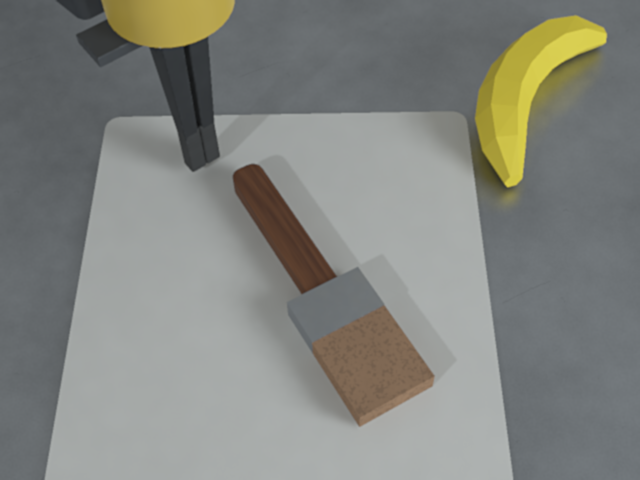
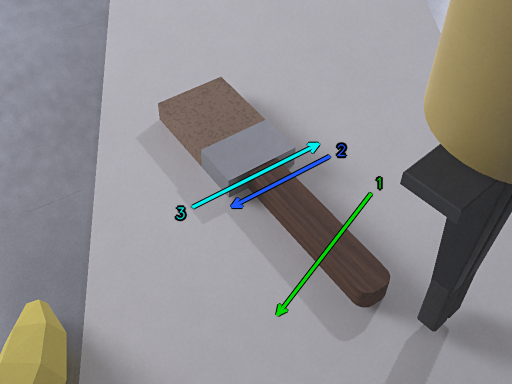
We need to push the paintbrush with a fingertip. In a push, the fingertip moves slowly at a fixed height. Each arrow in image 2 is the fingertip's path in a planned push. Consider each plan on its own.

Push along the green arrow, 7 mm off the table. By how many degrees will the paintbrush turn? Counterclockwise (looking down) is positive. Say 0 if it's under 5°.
-31

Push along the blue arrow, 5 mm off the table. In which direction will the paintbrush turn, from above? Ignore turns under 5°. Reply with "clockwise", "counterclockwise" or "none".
clockwise
